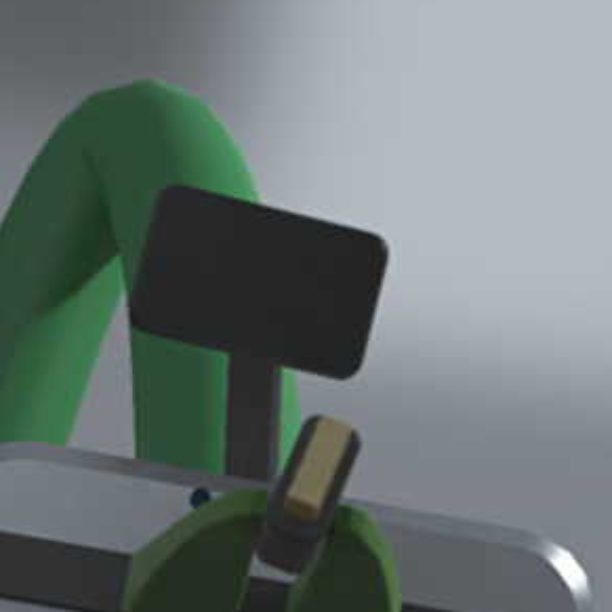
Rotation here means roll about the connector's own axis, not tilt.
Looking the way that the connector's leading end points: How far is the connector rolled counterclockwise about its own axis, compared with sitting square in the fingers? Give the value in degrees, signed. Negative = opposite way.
12
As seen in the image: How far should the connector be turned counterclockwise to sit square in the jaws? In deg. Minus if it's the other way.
12
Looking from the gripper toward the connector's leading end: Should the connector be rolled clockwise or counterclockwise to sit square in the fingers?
Clockwise
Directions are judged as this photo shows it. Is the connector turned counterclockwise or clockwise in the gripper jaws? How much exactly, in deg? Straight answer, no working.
Clockwise, 12°
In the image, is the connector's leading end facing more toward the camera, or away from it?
Toward
